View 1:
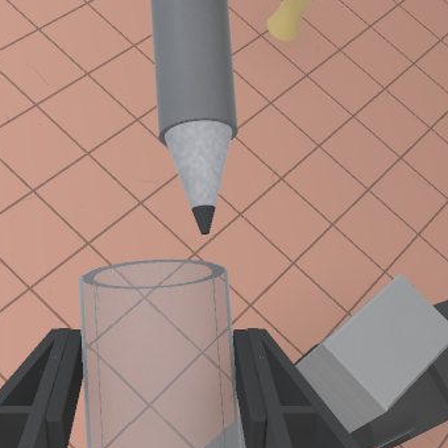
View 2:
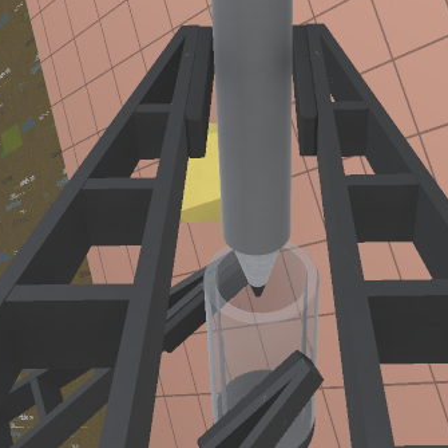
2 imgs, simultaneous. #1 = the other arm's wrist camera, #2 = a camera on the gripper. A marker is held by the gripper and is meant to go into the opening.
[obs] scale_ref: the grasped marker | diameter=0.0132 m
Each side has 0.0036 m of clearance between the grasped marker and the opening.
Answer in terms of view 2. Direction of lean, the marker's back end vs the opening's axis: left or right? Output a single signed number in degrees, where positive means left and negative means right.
0
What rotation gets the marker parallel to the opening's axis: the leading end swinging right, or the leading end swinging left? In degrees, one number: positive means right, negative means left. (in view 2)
0
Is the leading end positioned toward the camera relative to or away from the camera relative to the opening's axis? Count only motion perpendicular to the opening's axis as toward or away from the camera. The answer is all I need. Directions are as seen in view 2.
toward
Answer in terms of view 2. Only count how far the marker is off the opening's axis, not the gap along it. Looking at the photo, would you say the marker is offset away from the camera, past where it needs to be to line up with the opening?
No
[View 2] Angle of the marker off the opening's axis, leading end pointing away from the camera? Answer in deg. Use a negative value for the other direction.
0
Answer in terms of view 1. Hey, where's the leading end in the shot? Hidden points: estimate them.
(205, 233)
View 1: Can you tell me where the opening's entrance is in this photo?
(153, 275)
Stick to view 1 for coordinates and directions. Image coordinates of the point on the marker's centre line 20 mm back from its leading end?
(197, 116)
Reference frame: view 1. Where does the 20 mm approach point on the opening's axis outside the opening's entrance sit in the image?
(146, 162)
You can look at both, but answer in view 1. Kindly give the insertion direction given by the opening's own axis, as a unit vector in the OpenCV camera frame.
[0.06, 0.99, -0.11]
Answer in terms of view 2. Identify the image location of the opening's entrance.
(261, 275)
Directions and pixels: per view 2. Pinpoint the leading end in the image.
(257, 294)
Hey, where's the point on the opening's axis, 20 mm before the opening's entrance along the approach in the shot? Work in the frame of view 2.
(260, 204)
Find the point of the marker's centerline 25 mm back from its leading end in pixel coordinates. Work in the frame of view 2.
(255, 197)
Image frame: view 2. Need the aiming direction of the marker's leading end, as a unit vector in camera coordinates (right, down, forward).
[0.01, 0.89, 0.45]
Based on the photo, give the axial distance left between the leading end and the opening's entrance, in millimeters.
5.4 mm
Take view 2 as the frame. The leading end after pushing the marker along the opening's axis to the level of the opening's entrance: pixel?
(258, 313)
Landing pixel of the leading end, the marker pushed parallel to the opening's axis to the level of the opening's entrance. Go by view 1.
(207, 265)
